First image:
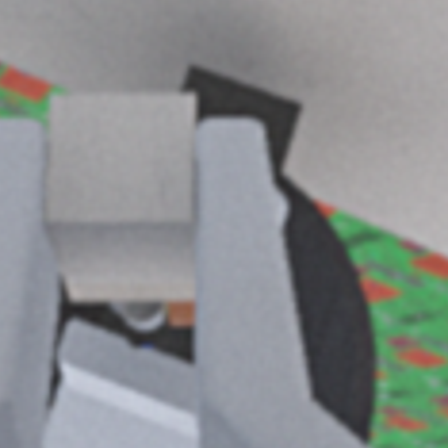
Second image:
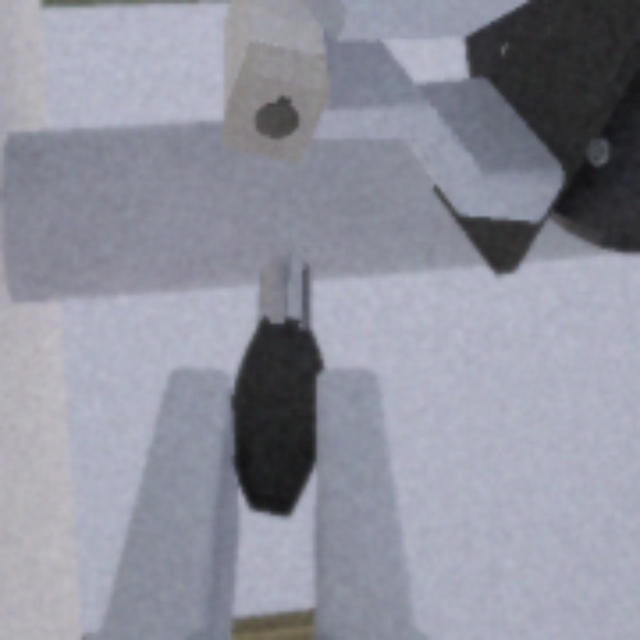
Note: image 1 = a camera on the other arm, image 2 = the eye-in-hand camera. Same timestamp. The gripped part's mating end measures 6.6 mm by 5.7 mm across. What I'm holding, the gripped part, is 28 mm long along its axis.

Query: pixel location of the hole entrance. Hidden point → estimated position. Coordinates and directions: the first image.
(134, 245)
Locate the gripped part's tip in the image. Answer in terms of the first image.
(141, 297)
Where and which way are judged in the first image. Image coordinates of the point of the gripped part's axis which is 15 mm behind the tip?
(148, 310)
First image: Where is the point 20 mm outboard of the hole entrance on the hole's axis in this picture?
(140, 286)
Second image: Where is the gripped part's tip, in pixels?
(286, 272)
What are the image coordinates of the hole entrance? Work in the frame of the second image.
(276, 120)
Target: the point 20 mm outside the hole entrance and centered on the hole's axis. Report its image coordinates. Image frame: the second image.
(283, 231)
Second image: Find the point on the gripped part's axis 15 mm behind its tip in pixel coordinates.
(279, 385)
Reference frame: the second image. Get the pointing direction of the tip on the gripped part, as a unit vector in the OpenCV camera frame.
[0.02, -0.56, 0.83]
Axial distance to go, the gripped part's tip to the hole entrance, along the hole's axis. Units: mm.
26.3 mm
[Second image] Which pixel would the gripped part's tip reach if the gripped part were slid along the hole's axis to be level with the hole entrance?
(276, 120)
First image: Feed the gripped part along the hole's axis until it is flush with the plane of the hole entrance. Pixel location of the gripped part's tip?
(133, 245)
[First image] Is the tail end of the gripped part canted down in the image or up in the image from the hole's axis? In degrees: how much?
5 degrees up
